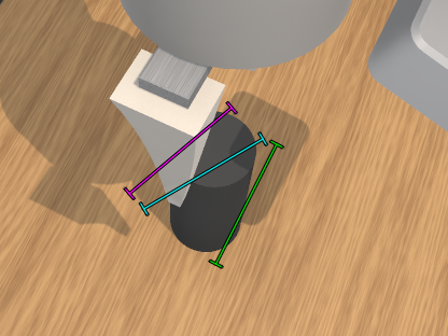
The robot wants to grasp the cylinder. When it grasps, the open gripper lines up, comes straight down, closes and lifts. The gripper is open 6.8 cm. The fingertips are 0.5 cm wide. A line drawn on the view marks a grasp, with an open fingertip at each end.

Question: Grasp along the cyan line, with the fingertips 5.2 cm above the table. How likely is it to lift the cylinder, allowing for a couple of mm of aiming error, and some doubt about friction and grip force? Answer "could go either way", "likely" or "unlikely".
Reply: likely
